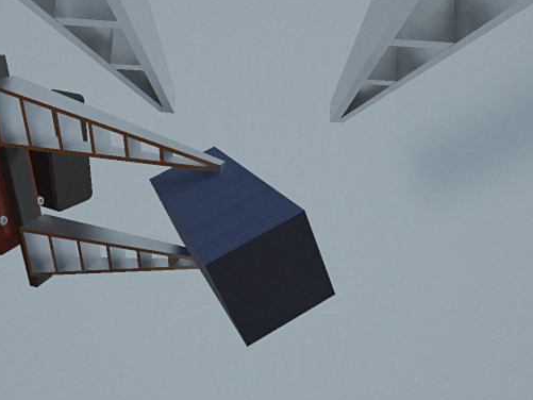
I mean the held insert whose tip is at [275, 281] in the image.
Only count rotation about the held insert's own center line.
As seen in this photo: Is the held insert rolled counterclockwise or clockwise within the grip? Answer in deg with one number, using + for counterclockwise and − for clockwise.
21
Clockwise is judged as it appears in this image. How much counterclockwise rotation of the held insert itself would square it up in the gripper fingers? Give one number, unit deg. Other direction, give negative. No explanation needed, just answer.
-21
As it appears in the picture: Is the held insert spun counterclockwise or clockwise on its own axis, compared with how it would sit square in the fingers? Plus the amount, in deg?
Counterclockwise, 21°
